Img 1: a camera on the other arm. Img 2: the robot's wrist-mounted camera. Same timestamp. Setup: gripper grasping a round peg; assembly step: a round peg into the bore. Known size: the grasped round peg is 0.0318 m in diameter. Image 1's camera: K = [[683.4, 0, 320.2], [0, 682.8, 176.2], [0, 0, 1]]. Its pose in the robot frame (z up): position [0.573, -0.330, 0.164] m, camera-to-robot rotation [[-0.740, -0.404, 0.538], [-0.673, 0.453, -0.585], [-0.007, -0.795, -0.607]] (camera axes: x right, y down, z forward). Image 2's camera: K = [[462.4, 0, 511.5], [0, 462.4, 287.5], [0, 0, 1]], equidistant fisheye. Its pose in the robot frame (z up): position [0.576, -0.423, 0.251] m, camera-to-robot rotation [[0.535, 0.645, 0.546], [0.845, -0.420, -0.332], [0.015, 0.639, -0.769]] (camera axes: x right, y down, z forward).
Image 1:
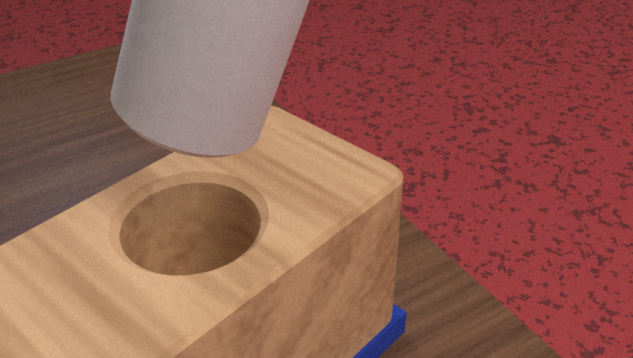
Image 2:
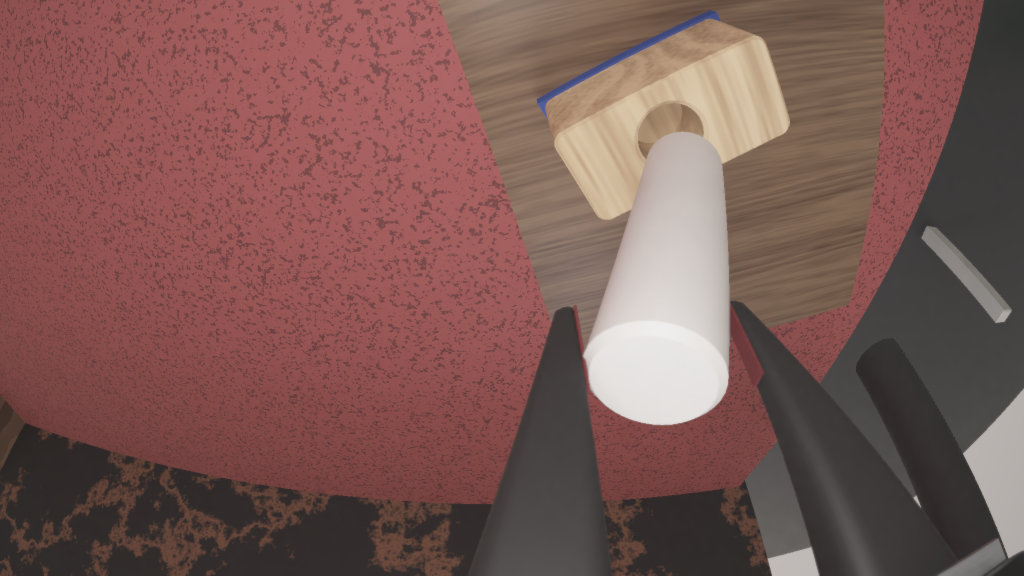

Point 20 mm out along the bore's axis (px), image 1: (178, 147)
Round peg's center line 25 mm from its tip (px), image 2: (681, 192)
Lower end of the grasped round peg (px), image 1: (185, 119)
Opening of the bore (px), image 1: (189, 218)
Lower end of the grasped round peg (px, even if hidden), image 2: (684, 166)
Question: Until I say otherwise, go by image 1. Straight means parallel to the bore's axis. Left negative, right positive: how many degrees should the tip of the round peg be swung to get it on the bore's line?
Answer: 21.5°
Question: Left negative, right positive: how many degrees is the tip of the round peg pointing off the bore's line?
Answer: -21.5°
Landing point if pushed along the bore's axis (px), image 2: (666, 144)
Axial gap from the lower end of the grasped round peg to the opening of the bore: 24.5 mm
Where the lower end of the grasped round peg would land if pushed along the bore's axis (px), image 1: (199, 208)
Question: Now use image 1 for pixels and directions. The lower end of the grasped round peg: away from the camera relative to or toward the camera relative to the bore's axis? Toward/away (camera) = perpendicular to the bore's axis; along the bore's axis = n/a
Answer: Away
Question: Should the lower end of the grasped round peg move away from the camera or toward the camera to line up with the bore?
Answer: Toward
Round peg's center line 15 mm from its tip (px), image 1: (204, 57)
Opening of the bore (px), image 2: (672, 138)
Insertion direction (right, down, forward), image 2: [-0.02, -0.64, 0.77]
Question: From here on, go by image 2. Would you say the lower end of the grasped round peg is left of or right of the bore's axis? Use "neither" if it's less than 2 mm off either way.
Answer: Left
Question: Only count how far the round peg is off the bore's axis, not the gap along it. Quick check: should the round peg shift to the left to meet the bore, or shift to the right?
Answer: It should shift to the right.
